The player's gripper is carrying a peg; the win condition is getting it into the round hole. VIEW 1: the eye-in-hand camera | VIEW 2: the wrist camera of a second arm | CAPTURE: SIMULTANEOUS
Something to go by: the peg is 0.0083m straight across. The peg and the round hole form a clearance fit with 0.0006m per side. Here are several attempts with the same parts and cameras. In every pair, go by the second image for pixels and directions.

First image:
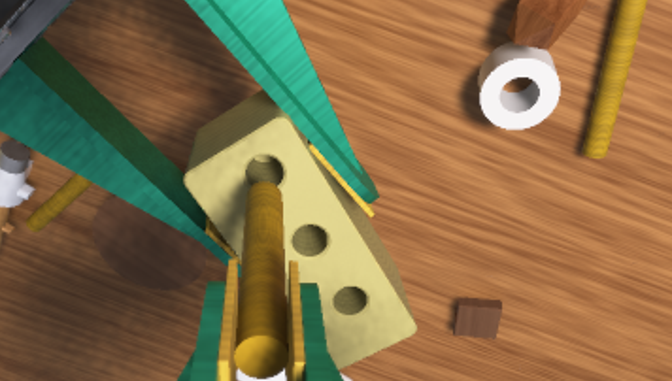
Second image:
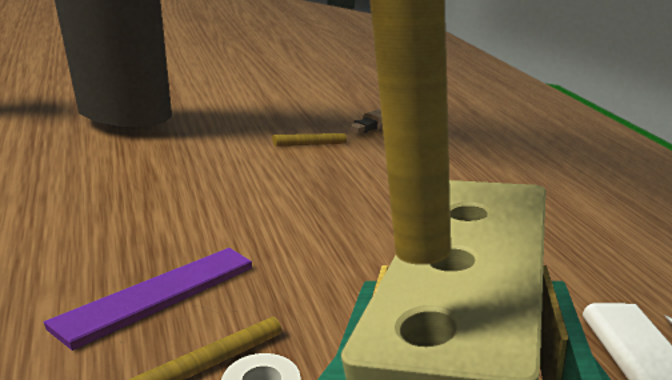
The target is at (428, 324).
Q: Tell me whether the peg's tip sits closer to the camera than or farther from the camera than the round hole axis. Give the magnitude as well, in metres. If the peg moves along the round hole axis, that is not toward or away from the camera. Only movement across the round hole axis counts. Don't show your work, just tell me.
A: 0.0000 m
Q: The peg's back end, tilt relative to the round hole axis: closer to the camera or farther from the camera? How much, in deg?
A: 0 degrees
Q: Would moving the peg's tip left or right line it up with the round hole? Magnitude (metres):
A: 0.0000 m
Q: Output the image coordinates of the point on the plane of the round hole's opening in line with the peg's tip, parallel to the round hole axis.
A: (428, 324)

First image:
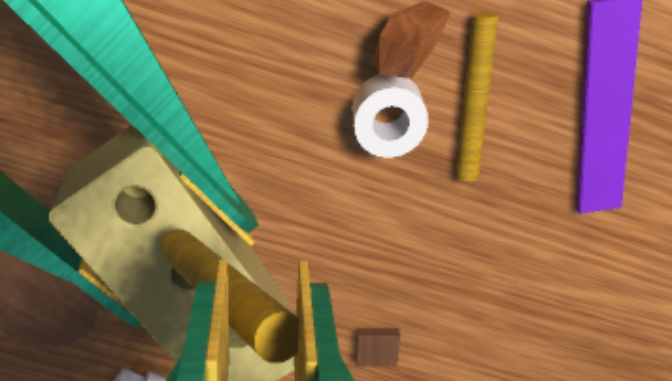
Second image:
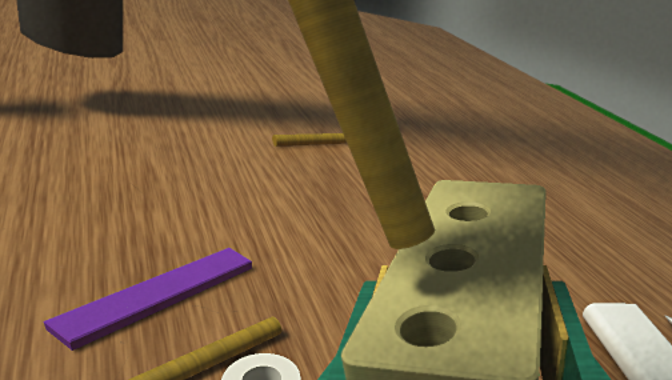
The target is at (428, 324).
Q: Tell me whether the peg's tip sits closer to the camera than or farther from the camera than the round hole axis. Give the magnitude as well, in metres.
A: Farther, 0.0111 m
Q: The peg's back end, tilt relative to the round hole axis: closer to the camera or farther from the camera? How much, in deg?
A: Farther, 5 degrees
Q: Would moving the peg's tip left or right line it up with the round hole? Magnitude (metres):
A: Right, 0.0016 m
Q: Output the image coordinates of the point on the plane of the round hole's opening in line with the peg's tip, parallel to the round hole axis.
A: (416, 287)

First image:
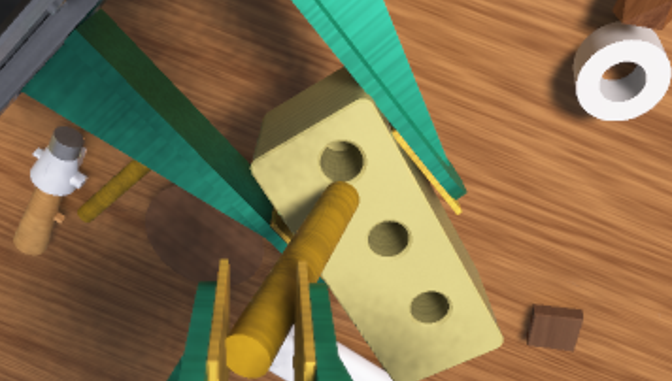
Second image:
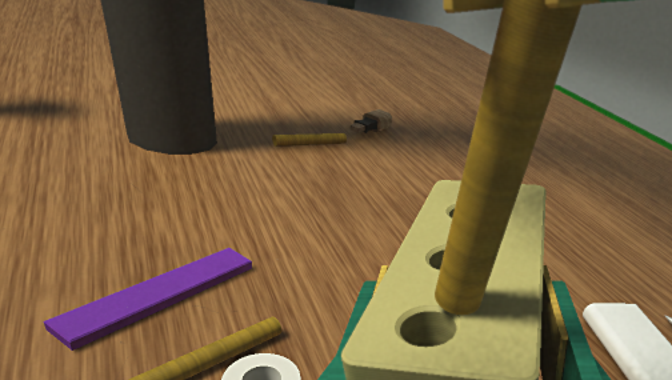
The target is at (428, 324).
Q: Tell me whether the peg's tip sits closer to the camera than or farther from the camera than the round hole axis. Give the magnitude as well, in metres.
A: Farther, 0.0057 m
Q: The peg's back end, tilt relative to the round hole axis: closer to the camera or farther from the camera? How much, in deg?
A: Closer, 10 degrees
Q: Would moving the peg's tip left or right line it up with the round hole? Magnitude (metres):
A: Left, 0.0053 m
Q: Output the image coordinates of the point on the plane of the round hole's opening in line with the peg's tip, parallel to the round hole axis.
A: (458, 303)

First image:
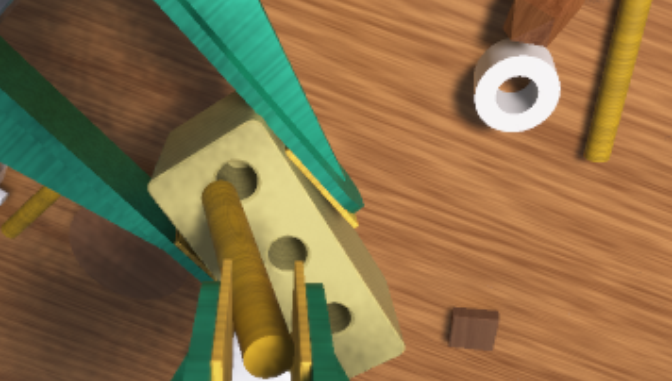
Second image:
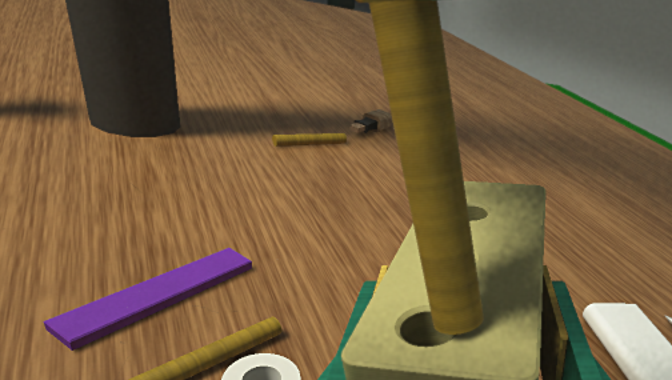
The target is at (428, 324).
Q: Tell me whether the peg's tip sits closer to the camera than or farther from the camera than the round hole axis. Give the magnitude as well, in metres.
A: Closer, 0.0004 m
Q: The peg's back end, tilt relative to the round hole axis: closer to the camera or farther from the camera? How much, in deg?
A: Farther, 8 degrees
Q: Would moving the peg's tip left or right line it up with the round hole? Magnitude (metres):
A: Left, 0.0051 m
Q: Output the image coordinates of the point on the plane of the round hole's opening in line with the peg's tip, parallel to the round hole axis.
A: (458, 325)

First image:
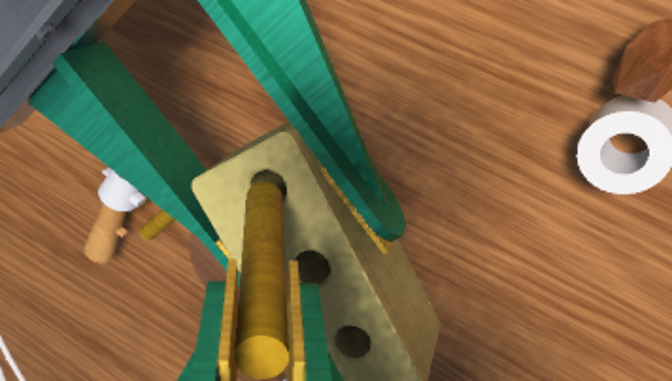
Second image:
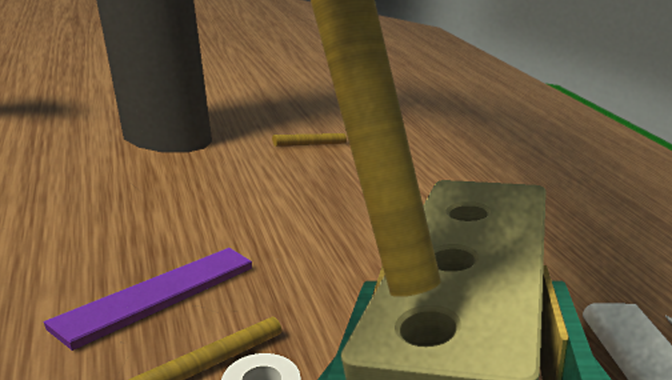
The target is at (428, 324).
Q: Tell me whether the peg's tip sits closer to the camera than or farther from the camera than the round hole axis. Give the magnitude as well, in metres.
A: Farther, 0.0010 m
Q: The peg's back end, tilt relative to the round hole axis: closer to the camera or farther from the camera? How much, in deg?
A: Farther, 18 degrees
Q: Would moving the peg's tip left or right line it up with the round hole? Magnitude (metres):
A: Right, 0.0016 m
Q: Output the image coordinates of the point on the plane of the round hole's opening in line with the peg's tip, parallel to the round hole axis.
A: (418, 321)

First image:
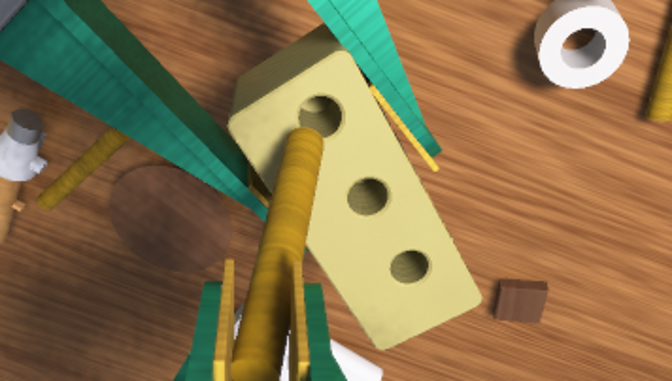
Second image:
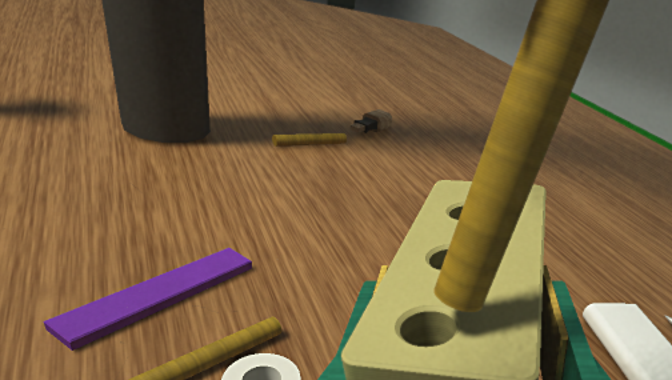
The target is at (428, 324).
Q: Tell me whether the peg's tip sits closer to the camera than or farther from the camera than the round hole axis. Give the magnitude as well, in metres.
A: Farther, 0.0002 m
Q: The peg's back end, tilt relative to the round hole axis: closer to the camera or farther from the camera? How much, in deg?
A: Farther, 6 degrees
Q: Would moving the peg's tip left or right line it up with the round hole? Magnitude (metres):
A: Left, 0.0052 m
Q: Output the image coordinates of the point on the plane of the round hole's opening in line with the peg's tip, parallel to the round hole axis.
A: (459, 322)
